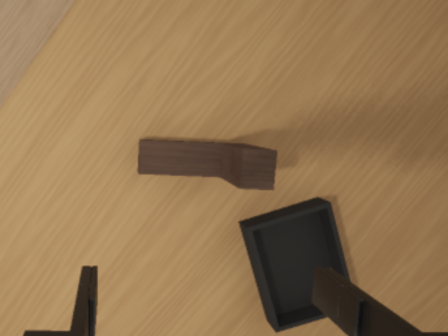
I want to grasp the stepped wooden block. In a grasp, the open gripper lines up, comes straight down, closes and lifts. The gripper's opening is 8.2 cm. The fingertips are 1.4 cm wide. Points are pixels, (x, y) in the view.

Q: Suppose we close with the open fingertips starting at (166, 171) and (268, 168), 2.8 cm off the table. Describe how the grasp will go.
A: It's held firmly, and lifts cleanly.
